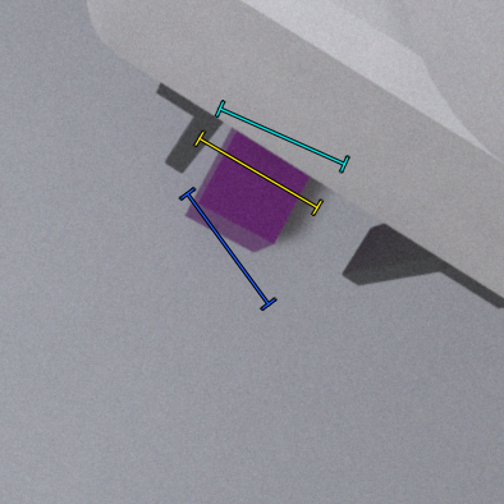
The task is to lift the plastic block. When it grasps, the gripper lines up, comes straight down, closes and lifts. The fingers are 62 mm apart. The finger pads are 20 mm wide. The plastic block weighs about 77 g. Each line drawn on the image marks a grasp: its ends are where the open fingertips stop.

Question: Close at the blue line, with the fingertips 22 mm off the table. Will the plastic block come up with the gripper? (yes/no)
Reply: no
